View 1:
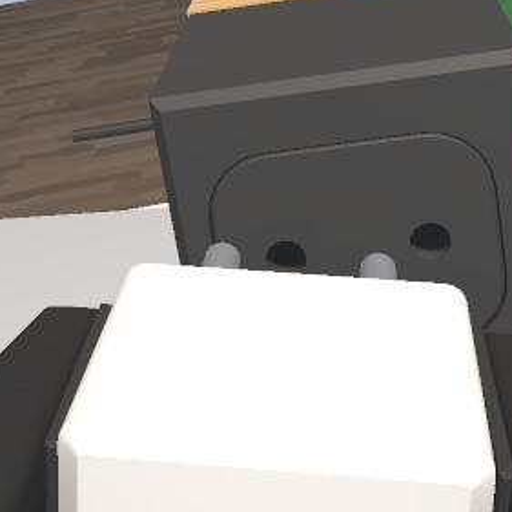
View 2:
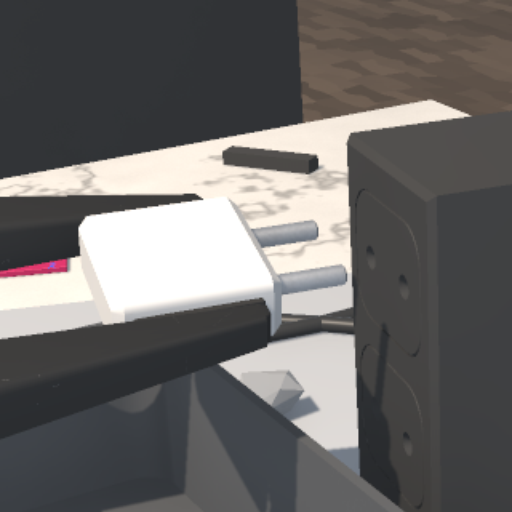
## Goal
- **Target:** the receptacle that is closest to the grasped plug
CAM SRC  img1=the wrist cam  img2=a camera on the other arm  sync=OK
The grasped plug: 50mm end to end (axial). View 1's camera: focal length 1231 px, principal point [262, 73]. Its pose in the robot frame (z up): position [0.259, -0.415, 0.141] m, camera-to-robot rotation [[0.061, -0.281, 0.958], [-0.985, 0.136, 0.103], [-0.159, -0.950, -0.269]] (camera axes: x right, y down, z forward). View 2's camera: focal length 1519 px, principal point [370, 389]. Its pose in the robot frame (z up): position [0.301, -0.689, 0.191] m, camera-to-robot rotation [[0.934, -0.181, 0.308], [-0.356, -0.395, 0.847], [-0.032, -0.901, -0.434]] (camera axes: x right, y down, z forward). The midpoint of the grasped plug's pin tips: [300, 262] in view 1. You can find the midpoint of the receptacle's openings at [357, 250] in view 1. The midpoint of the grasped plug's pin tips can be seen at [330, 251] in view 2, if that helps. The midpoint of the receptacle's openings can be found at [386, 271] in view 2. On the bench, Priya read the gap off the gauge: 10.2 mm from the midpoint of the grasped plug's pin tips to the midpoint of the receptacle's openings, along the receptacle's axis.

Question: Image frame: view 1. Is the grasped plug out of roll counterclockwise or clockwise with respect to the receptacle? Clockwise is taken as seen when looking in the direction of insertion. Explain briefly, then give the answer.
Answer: Across its tip, its midline runs from [206, 256] to [395, 268]
Matched to the receptacle, that would run from [207, 273] to [394, 251]
So it's rolled about 11° clockwise
Answer: Clockwise
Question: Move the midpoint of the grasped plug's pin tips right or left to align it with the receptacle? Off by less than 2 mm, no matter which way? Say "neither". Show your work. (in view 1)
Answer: Tip at [300, 262], receptacle at [357, 250]
Gap along the axis ≈ 10.2 mm
Pushed straight in, it lands at [302, 228]
Its miss has a component of 55.7 px left
Scale that way ≈ 7.67 px/mm
Offset = 55.7 / 7.67 = 7.3 mm
Answer: Right
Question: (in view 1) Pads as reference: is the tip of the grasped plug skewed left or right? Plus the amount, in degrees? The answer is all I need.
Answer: Right, 1°
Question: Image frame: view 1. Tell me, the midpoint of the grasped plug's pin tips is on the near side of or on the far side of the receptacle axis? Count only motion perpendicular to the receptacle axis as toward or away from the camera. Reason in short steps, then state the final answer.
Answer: View 1: tip at [300, 262], receptacle at [357, 250]
View 2: tip at [330, 251], receptacle at [386, 271]
Let g be the gap along the axis, d the offset away from view 1's camera, and s the offset to the right in view 1
s ≈ -7.3 mm
In view 1 it looks 1.3 mm out along the axis: 0.42 g + 0.91 d + 0.05 s = 1.3
In view 2 it looks 11.2 mm out along the axis: 0.94 g + 0.18 d - 0.28 s = 11.2
Solving: g = 10.3 mm, d = -2.9 mm
Answer: Near side
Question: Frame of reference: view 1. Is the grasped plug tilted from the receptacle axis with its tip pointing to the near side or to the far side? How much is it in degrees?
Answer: 0°
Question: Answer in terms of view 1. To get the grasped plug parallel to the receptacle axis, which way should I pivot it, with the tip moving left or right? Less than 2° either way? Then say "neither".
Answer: neither
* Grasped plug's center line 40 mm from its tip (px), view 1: [278, 451]
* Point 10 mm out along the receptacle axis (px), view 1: [359, 285]
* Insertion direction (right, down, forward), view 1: [0.06, -0.28, 0.96]
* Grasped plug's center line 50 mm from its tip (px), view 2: [96, 287]
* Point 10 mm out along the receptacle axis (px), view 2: [342, 279]
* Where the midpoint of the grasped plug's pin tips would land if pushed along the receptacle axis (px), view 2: [374, 244]
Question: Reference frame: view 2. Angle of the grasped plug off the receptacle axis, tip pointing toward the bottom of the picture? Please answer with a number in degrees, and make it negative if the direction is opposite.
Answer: 0
